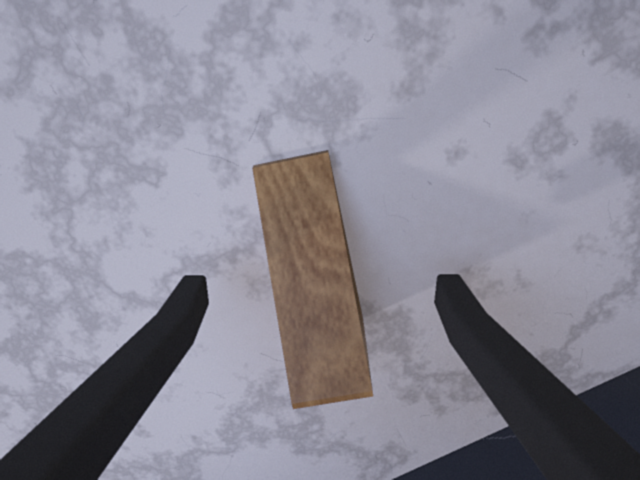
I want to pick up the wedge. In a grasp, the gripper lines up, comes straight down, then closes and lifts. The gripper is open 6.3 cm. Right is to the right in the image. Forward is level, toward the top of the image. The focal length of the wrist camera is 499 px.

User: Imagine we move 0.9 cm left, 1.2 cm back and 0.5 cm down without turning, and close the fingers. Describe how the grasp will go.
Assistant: It's held firmly, and lifts cleanly.
